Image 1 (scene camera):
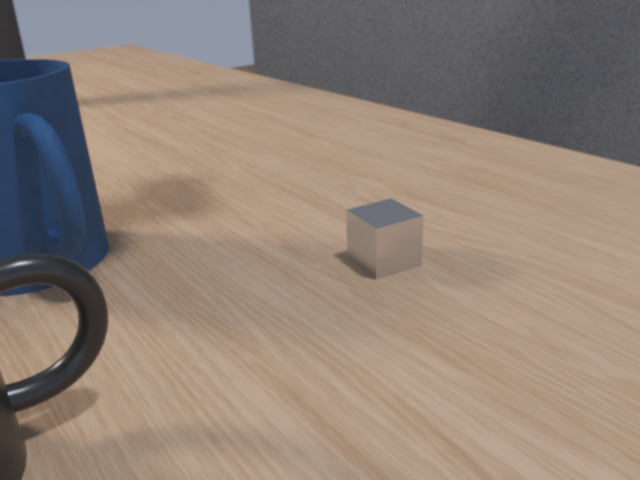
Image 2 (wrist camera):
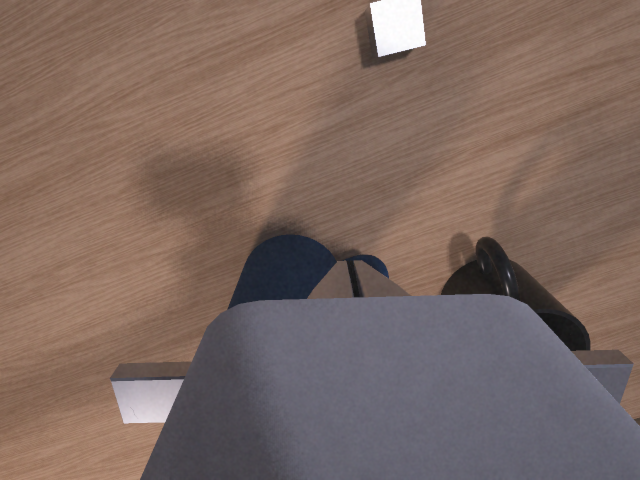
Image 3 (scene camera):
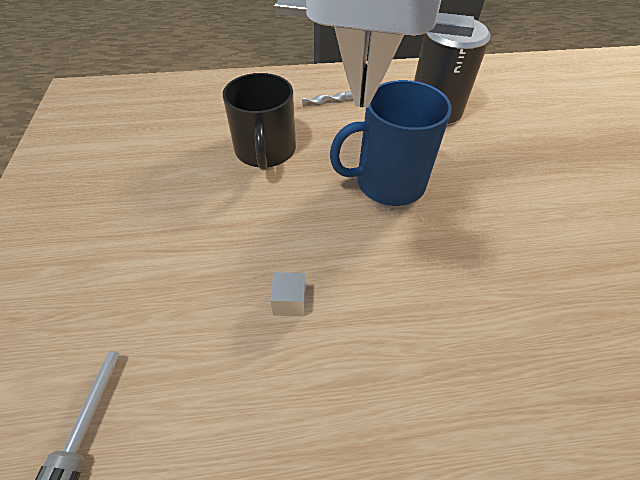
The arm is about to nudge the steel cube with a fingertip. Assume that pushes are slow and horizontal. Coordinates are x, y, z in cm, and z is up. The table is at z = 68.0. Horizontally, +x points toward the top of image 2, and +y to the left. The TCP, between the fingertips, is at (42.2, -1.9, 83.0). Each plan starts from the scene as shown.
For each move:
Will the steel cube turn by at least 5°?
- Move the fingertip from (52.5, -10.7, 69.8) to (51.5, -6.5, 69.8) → Yes.
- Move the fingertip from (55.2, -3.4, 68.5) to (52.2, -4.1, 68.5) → Yes.
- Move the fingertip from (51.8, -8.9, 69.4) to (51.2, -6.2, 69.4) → Yes.
